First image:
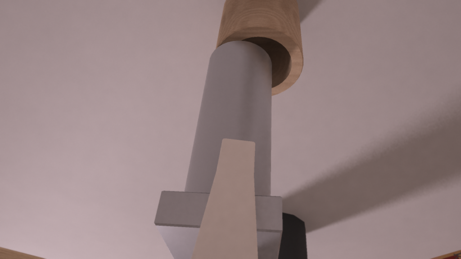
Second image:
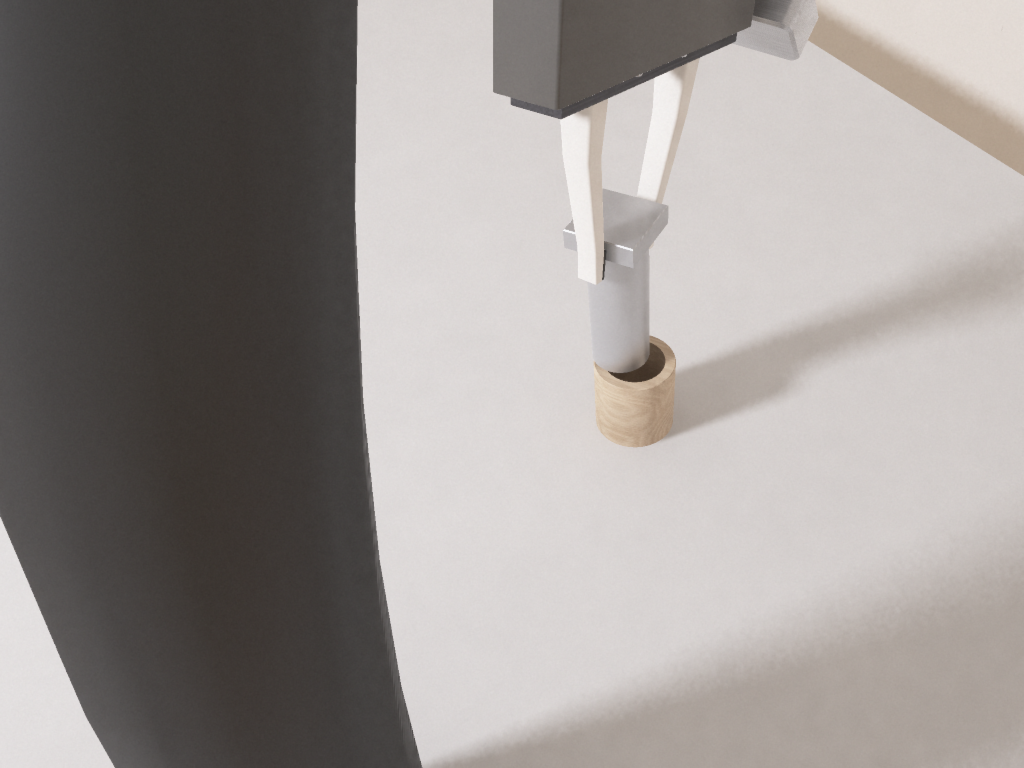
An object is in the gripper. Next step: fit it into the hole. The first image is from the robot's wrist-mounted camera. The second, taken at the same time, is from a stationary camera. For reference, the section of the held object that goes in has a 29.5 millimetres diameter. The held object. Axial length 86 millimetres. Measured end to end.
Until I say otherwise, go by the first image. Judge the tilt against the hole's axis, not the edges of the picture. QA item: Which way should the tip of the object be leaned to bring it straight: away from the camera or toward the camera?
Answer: The tip should be leaned 2° away from the camera.

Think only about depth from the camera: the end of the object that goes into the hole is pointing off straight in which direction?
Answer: Toward the camera

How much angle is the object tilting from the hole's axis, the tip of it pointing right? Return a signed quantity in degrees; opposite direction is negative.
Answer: 0

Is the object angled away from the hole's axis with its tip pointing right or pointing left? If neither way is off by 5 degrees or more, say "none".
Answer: none
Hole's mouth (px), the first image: [258, 65]
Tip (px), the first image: [240, 66]
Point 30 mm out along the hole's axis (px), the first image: [255, 111]
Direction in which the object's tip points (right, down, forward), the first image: [0.08, -0.77, 0.63]
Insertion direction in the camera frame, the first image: [0.08, -0.75, 0.66]
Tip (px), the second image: [620, 352]
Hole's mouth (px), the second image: [634, 360]
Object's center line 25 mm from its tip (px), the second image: [619, 316]
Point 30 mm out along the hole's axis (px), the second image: [634, 316]
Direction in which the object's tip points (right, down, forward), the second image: [0.11, 0.67, 0.73]
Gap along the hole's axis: 2 mm
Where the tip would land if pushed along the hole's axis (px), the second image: [620, 354]
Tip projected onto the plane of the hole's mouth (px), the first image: [240, 64]

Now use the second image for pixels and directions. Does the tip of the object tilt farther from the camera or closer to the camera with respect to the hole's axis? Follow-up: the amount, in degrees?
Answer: 2 degrees farther
